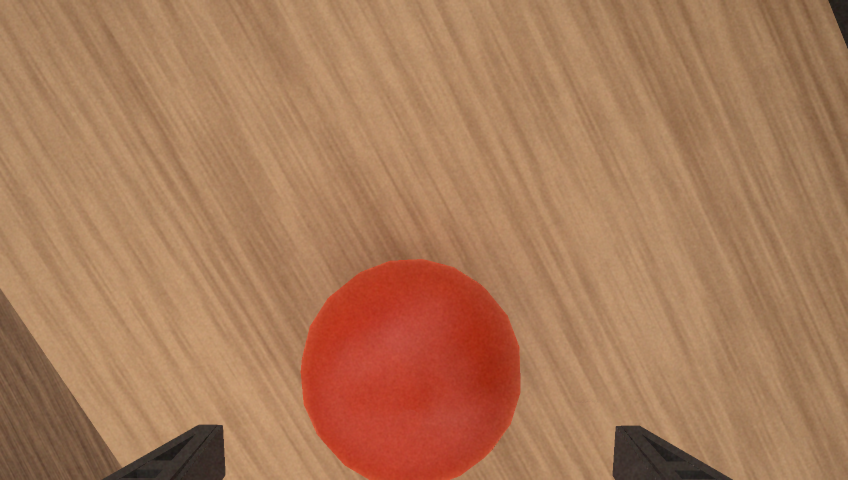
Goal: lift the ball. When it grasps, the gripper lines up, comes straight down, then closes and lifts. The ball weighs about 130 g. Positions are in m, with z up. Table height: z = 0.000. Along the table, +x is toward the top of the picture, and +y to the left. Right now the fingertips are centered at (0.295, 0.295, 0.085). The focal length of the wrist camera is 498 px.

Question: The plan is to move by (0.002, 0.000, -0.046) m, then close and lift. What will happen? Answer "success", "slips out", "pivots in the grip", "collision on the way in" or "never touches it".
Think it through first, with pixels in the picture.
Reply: Open fingertips: (275, 367) and (560, 368)
Their height above the table: 0.039 m
Way in: clear.
The fingers overlap it by 0.035 m from their tips.
Width at the pads: 0.073 m
Once gripped, the pads press on it about 10° from head-on.
Weight: about 130 g
Center of mass: (411, 367), 0.002 m horizontally from the middle of where it's gripped
The pads can hold that.
Answer: success

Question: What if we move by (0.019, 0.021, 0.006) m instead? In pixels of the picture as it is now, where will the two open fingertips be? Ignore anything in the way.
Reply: (121, 386) and (539, 387)

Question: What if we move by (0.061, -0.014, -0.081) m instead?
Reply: (331, 189) and (578, 191)

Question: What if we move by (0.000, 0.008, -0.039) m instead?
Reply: (247, 383) and (545, 384)

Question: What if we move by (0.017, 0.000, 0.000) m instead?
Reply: (220, 384) and (617, 385)

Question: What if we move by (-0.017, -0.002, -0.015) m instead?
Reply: (255, 478) and (597, 478)

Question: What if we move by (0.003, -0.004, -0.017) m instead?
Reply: (264, 406) and (606, 407)
